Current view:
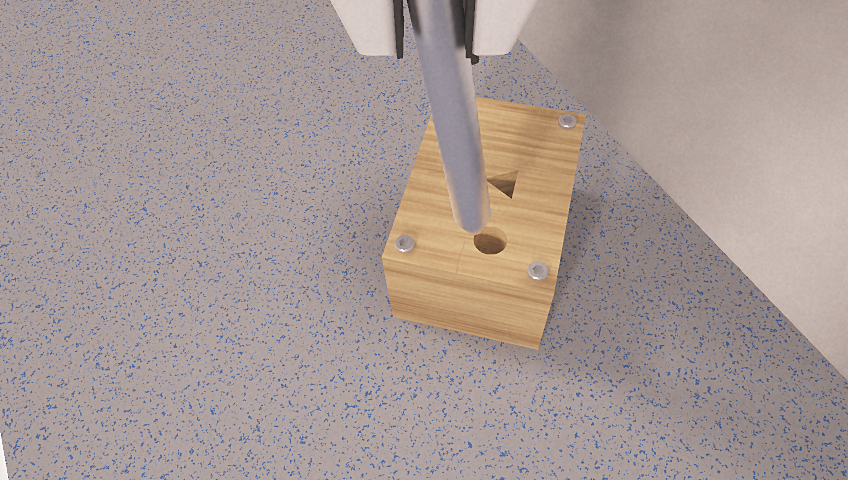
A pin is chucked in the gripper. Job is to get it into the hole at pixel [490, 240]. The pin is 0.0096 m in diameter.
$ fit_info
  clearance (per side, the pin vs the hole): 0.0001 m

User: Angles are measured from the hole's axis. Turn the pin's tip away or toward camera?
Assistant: away
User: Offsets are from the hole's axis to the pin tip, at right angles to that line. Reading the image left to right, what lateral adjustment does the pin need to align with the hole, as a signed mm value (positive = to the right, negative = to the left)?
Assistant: +4.5 mm
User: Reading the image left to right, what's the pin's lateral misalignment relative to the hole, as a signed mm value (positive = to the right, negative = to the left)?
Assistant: -4.5 mm
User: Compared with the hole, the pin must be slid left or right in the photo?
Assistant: Right
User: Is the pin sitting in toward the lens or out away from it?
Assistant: in
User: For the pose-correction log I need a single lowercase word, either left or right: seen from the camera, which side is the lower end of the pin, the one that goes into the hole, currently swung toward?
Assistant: right
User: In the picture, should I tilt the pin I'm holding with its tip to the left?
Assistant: Yes
